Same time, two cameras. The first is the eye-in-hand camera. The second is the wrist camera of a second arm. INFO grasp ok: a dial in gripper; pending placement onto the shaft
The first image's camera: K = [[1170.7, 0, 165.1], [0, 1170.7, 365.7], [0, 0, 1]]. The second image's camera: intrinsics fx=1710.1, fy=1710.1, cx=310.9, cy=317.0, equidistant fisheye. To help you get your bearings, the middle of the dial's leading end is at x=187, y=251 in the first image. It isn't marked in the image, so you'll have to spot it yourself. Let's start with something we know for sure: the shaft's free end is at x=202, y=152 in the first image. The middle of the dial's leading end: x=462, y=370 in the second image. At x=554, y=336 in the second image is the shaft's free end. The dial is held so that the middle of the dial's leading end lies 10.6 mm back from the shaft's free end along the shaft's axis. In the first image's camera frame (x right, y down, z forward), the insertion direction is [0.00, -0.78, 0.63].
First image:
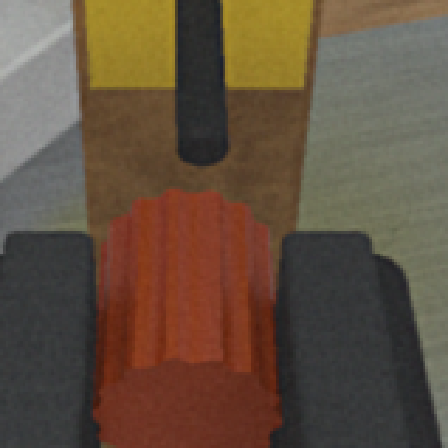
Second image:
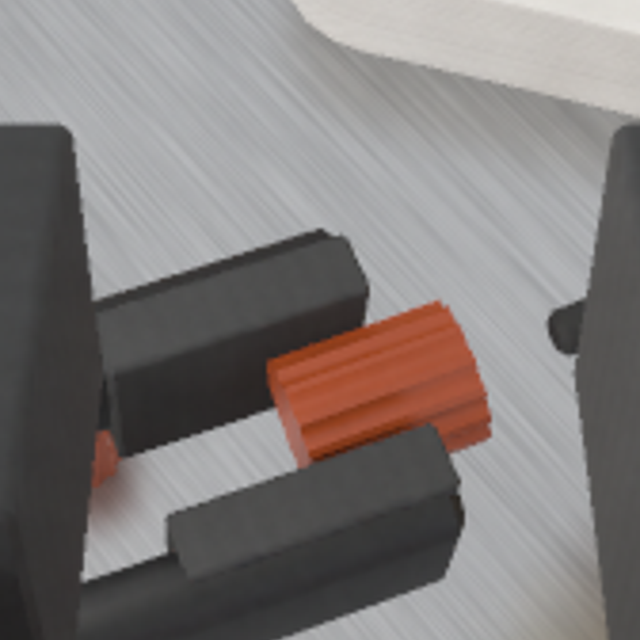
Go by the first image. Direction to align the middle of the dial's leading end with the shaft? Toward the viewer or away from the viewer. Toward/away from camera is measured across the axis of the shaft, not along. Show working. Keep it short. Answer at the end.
The first image: leading end at x=187, y=251, shaft at x=202, y=152
The second image: leading end at x=462, y=370, shaft at x=554, y=336
Let g be the gap along the axis, d the offset away from the first image's camera, and s the offset to the right in the first image
s ≈ -1.8 mm
In the first image it looks 9.8 mm out along the axis: 0.65 g + 0.76 d + 0.01 s = 9.8
In the second image it looks 11.3 mm out along the axis: 0.96 g + 0.25 d - 0.11 s = 11.3
Solving: g = 10.6 mm, d = 3.9 mm
Answer: Toward
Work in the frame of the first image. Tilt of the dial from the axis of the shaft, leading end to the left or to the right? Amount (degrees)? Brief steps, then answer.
Leading end at x=187, y=251
20 mm back along its center line: x=186, y=410
If it were straight, that would be at x=189, y=410
The difference has a component of 2.9 px to the left
At about 11.09 px/mm, that's 2.9 / 11.09 = 0.3 mm
Its tail end leans asin(0.3 / 20) = 1° that way, so its leading end points to the right
Answer: Right, 1°
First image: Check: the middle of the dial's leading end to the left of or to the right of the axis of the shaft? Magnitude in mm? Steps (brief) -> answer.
Leading end at x=187, y=251, shaft at x=202, y=152
Gap along the axis ≈ 10.6 mm
Pushed straight on, it lands at x=186, y=181
Its miss has a component of 17.3 px to the left
Scale that way ≈ 9.5 px/mm
Offset = 17.3 / 9.5 = 1.8 mm
Answer: Left, 1.8 mm
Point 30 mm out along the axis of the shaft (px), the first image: x=209, y=377
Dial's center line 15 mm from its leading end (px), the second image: x=341, y=414
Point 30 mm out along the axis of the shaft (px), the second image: x=310, y=428
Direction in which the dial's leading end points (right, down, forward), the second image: [0.93, -0.33, 0.14]
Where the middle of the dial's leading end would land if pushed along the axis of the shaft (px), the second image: x=544, y=339
